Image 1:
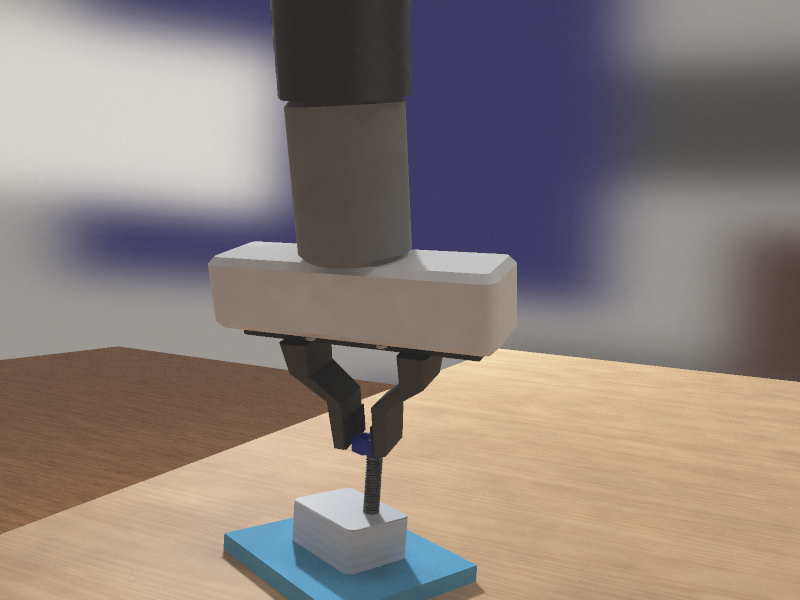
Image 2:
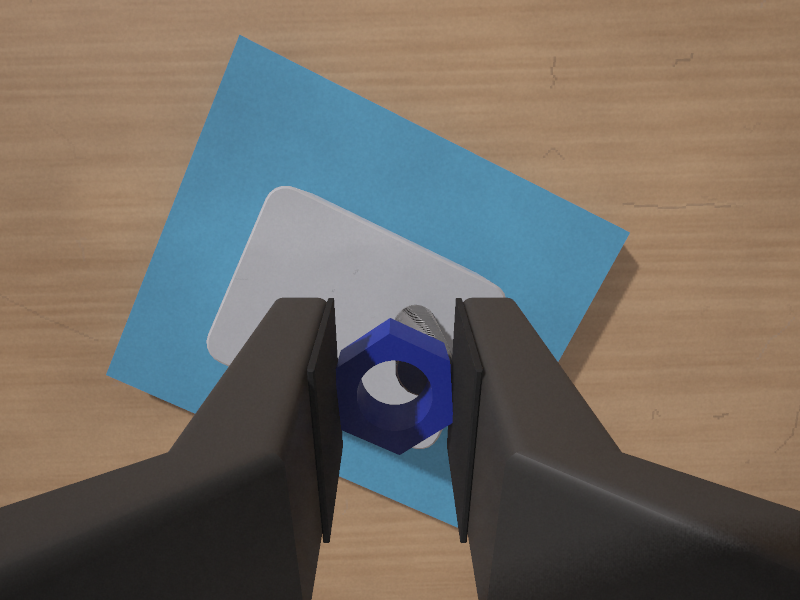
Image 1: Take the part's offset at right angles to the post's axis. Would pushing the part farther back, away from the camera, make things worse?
Yes
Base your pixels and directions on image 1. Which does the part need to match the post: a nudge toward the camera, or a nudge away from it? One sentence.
It needs a nudge toward the camera.
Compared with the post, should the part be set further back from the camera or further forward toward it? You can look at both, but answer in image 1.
Further forward
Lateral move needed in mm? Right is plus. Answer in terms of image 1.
3.6 mm
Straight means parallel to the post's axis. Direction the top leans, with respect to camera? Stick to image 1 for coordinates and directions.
Toward the camera.
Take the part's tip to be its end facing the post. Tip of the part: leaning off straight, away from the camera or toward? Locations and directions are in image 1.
Away
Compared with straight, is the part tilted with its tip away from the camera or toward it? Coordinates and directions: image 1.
It's tilted with its tip away from the camera.
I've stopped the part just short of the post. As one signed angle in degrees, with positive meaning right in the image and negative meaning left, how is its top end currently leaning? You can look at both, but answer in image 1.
-2°
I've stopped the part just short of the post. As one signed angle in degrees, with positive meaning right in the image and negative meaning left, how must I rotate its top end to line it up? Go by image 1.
2°
